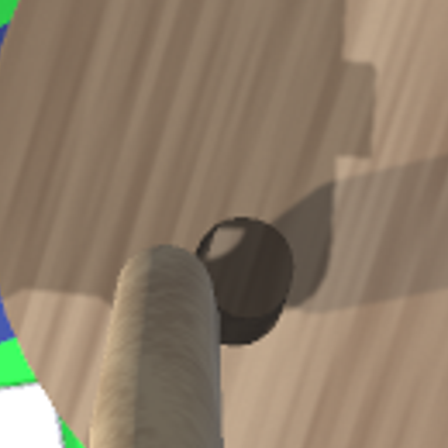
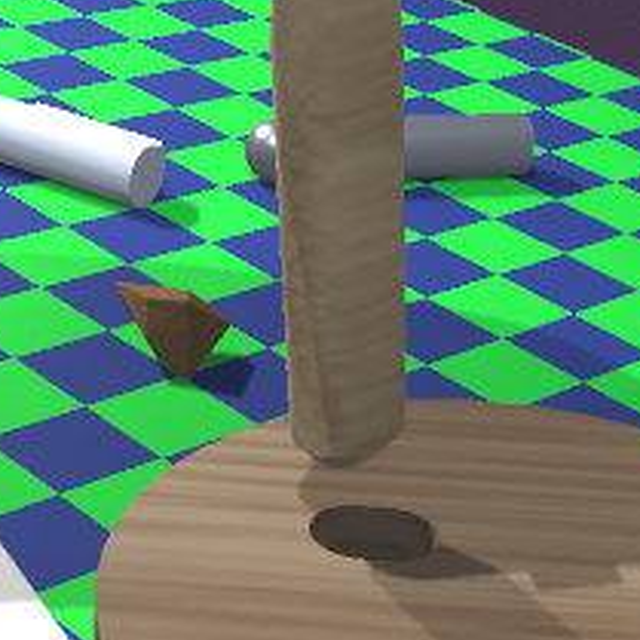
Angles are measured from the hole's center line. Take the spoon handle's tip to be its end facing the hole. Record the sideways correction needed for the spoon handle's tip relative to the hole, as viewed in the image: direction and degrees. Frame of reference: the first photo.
Right, 4.6°
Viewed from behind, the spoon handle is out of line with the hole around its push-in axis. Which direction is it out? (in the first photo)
Counterclockwise
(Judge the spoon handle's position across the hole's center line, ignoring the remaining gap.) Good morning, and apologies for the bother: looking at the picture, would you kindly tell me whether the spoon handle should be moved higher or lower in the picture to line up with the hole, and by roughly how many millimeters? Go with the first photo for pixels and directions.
Higher, by 1 mm
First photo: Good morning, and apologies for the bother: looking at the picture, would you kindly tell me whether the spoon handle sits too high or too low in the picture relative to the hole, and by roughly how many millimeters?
Too low, by 1 mm
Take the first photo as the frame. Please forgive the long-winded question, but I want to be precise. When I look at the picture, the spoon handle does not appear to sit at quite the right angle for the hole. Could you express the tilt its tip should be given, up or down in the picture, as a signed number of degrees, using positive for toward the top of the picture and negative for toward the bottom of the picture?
-9.4°
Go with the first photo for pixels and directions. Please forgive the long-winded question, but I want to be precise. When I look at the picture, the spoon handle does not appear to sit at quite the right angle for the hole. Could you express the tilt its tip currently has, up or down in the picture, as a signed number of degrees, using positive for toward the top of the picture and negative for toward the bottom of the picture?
+9.4°
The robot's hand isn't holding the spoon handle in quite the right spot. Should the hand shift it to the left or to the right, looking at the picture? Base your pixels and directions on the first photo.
It should shift it to the right.
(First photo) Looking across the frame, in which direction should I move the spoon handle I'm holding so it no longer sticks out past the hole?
To the right.
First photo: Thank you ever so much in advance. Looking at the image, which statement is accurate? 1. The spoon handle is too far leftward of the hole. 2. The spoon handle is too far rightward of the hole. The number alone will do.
1
